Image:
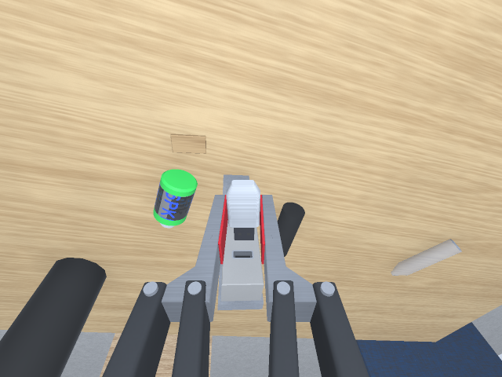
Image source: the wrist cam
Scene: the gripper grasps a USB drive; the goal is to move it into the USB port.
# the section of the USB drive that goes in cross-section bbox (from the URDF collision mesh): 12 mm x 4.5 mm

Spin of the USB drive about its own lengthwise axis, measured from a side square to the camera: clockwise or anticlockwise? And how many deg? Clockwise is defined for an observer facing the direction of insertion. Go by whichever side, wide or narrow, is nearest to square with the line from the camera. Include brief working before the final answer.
Across its tip, its midline runs from [234, 237] to [254, 237]
Square to the camera, that would run from [234, 238] to [254, 237]
So it's rolled about 2° clockwise
Answer: 2° clockwise

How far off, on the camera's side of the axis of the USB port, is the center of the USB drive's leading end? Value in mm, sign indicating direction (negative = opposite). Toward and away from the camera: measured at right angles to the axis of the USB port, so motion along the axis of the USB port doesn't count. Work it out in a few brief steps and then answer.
Tip at [244, 237], USB port at [242, 254]
Gap along the axis ≈ 15.0 mm
Pushed straight in, it lands at [242, 253]
Its miss has a component of 1.2 px further from the camera
Scale that way ≈ 1.28 px/mm
Offset = 1.2 / 1.28 = 0.9 mm
Answer: -0.9

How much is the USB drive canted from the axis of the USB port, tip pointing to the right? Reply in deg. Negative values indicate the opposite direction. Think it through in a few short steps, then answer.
Tip at [244, 237]
30 mm back along its center line: [243, 199]
If it were straight, that would be at [248, 200]
The difference has a component of 5.2 px to the left
At about 1.88 px/mm, that's 5.2 / 1.88 = 2.8 mm
Its back end leans asin(2.8 / 30) = 5° that way, so its tip points to the right
Answer: 5

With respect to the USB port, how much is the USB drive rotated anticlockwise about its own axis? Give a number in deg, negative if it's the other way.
-4

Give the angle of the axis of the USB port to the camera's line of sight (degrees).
37

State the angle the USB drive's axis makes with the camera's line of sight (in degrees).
42

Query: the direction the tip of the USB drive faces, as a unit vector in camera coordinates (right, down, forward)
[0.00, 0.81, 0.59]

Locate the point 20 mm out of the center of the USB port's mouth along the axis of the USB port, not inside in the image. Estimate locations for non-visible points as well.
[245, 233]
